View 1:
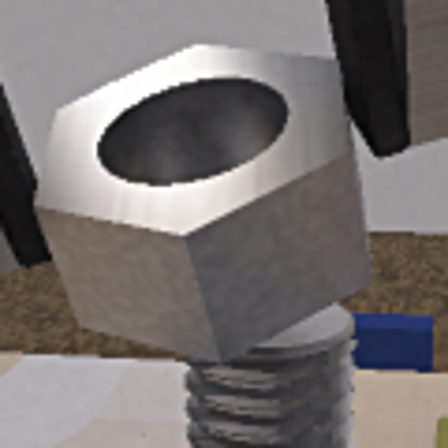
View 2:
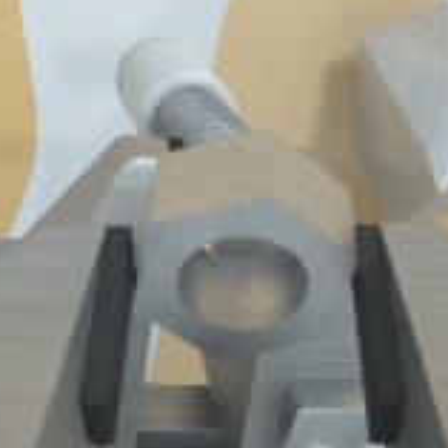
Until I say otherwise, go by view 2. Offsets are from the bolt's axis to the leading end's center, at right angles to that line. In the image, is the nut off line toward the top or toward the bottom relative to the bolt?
Toward the top
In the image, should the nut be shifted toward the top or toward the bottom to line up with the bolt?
Toward the bottom
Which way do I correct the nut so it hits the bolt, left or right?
right
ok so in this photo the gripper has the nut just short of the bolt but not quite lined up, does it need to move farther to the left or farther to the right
farther to the right
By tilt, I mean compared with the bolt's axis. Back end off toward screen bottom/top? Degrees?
Toward screen bottom, 19°
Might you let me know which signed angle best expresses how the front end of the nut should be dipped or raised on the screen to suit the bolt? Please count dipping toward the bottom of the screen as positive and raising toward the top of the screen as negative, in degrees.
+19°
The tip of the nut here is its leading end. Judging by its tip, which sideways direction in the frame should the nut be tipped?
Left
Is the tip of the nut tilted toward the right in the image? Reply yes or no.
yes
